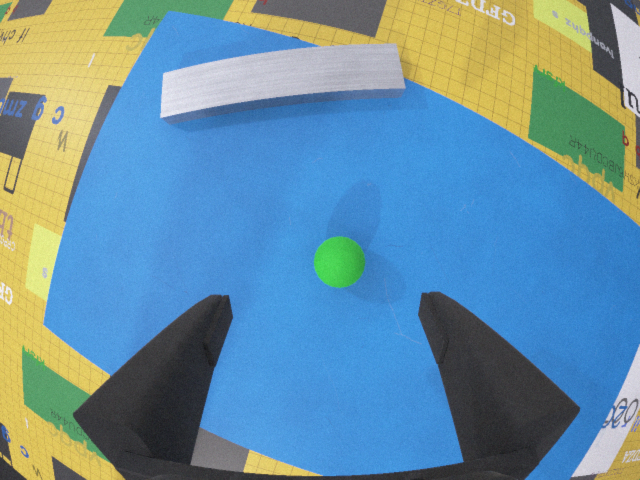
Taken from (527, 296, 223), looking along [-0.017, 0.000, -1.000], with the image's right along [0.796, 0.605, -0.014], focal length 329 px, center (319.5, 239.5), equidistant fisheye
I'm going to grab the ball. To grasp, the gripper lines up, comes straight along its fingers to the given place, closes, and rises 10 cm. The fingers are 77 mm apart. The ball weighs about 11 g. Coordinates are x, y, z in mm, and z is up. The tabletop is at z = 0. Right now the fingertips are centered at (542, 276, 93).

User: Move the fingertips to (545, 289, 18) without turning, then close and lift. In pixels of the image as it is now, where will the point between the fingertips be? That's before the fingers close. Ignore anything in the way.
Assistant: (340, 270)

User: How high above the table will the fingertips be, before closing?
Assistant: 18 mm

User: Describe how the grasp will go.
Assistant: It's held firmly, and lifts cleanly.

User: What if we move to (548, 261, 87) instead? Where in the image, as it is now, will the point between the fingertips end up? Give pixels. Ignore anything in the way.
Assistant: (314, 337)

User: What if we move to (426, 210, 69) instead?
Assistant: (90, 255)

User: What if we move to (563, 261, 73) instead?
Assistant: (339, 348)

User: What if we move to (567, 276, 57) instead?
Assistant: (362, 320)

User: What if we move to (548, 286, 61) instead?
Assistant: (345, 285)

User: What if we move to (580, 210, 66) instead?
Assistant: (306, 430)

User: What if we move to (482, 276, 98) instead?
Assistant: (204, 214)

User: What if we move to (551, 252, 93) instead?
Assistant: (306, 362)
